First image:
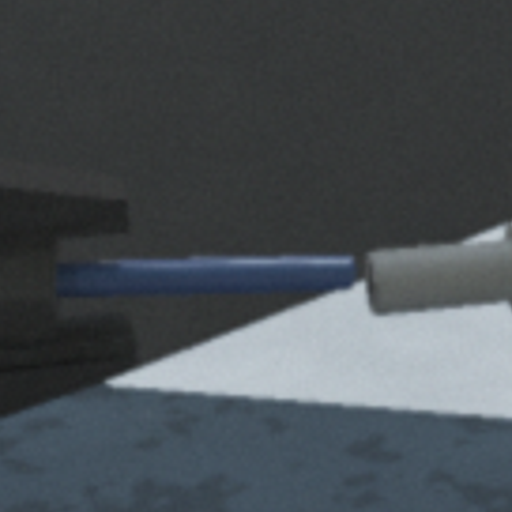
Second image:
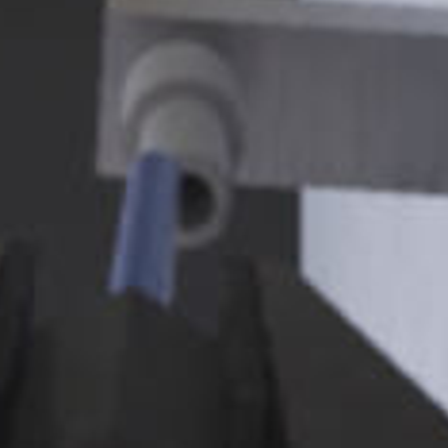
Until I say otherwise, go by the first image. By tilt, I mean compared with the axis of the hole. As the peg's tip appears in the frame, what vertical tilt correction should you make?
Tip tilted up
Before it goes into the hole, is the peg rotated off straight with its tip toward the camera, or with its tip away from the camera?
It's rotated with its tip toward the camera.
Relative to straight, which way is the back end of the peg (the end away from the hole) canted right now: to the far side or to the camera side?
Far side
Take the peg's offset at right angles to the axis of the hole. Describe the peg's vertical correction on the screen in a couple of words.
Move it down
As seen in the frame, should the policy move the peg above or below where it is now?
Below
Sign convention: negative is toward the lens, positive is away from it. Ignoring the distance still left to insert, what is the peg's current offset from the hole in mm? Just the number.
-3.9
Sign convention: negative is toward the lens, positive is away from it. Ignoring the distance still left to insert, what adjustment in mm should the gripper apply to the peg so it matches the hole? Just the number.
3.9
